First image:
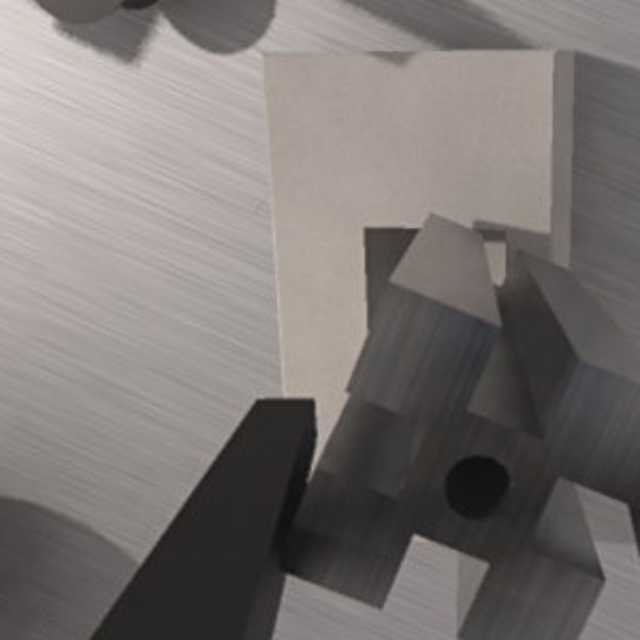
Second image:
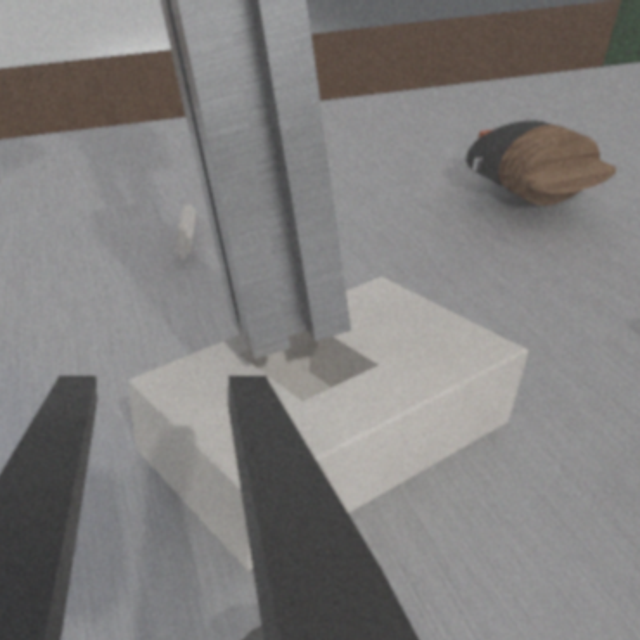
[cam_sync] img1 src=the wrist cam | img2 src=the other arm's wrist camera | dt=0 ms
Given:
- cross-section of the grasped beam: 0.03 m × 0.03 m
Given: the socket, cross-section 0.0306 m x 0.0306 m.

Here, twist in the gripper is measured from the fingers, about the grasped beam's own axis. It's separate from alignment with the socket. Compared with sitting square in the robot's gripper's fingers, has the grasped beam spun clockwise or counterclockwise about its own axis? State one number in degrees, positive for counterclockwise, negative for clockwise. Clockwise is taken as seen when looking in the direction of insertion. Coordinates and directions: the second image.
-22
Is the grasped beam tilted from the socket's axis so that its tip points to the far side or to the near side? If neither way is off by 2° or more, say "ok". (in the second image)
near side
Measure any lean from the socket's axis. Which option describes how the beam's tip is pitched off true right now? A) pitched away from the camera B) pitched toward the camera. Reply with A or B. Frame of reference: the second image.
B
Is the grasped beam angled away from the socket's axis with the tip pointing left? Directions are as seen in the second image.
no
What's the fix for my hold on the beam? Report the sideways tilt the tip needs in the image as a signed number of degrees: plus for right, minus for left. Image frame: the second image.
-12°
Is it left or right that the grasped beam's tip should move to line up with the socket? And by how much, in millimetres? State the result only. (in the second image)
right, 6.5 mm
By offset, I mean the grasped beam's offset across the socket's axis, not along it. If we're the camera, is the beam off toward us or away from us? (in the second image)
away from us
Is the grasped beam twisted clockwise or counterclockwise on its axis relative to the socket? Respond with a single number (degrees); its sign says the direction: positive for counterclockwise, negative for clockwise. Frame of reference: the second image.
-22
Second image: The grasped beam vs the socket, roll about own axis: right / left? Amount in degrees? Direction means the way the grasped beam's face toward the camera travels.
left, 22°
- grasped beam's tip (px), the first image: (471,309)
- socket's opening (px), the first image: (434,300)
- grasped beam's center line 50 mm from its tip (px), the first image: (472,352)
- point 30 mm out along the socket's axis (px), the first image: (397,334)
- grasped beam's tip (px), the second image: (288,326)
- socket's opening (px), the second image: (307,359)
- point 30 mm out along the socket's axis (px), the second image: (313,273)
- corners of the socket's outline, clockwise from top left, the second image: (238,354), (312,323), (379,365), (302,401)
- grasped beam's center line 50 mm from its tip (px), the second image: (259,168)
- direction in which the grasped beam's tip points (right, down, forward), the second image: [0.25, 0.85, 0.47]
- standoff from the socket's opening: 7.7 mm
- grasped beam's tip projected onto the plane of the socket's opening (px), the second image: (287,346)
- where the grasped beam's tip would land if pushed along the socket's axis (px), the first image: (478,301)
